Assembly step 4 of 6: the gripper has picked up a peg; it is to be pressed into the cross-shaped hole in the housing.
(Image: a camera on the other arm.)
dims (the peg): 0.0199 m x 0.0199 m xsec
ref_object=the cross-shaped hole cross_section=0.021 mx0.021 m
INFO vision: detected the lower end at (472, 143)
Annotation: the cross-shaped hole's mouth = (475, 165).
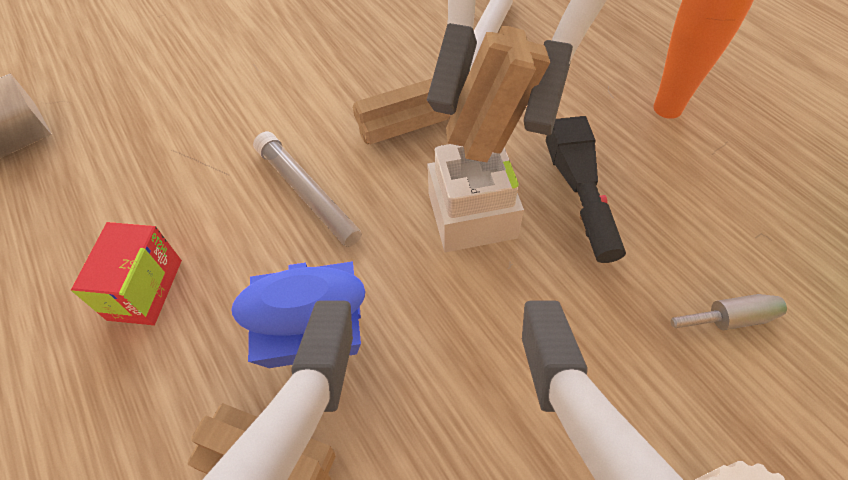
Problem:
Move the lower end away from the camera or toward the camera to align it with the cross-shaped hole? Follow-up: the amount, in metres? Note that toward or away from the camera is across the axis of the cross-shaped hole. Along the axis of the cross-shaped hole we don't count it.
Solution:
0.001 m away

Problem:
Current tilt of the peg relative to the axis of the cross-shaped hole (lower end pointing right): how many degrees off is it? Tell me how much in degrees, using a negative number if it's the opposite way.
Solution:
-18

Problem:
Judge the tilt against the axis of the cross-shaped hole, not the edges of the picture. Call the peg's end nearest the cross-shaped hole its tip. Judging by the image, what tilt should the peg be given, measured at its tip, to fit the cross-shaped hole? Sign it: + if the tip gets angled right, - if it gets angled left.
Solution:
18°

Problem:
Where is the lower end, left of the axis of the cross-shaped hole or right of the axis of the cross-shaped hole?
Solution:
Left

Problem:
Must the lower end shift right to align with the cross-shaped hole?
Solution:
Yes

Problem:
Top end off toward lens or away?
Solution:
away

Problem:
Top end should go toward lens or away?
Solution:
toward

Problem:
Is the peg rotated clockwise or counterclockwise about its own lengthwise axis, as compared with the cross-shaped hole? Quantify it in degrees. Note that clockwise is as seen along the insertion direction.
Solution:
10° clockwise

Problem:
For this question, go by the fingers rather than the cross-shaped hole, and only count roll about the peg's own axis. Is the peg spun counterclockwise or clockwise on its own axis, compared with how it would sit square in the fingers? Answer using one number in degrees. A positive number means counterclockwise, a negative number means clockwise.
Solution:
23

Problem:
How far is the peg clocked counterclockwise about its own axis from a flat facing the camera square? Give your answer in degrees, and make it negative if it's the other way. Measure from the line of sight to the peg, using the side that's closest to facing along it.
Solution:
22
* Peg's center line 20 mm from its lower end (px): (493, 98)
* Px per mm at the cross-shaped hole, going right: 2.7
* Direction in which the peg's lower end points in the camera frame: [-0.29, 0.60, 0.74]
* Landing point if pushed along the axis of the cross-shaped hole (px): (470, 167)
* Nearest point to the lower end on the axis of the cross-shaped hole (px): (477, 142)
